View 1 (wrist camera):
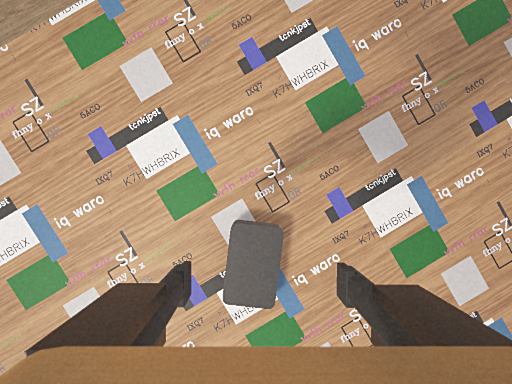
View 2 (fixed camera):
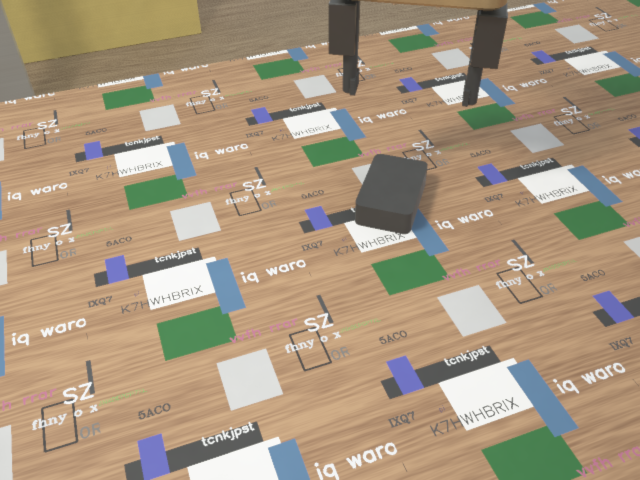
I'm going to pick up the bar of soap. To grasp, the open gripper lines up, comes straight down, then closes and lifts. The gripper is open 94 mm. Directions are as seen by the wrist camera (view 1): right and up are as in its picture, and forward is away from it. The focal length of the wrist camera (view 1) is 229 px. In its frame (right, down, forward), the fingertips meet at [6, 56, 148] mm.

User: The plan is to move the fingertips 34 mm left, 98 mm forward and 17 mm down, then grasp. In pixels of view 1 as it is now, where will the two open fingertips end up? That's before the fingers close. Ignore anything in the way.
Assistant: [186, 259] and [273, 260]

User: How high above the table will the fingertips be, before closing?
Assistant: 11 mm

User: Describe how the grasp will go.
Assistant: A finger hits the bar of soap on the way in.

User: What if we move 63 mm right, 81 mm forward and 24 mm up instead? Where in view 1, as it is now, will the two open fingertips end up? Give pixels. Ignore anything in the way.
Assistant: [278, 223] and [371, 224]

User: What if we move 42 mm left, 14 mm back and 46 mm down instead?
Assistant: [112, 365] and [273, 365]
